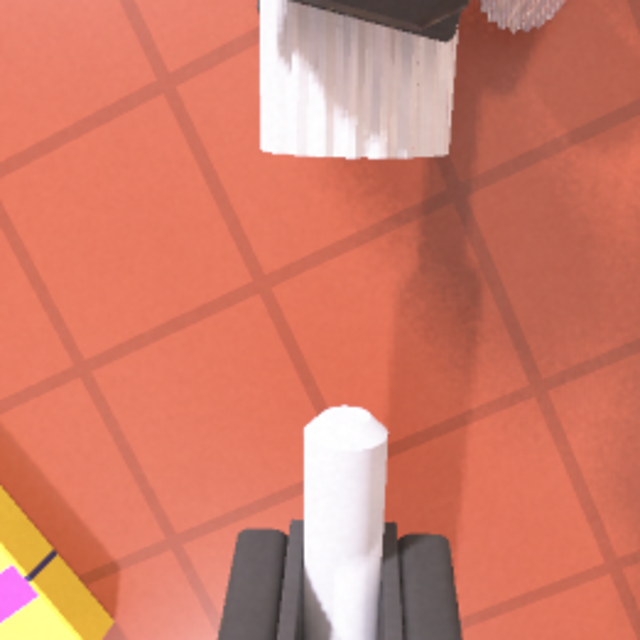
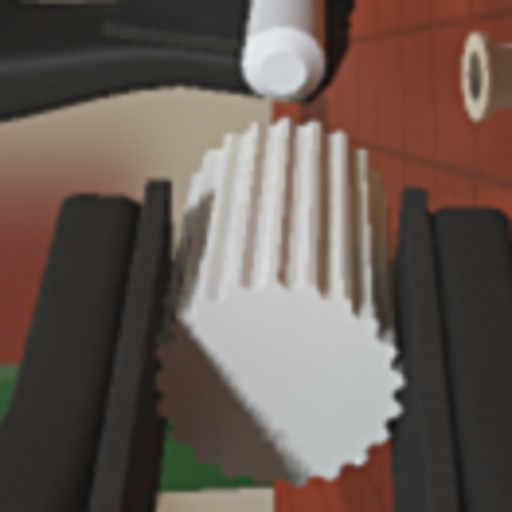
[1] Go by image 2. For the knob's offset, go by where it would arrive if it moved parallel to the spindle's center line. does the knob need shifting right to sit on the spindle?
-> no
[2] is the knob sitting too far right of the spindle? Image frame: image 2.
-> yes
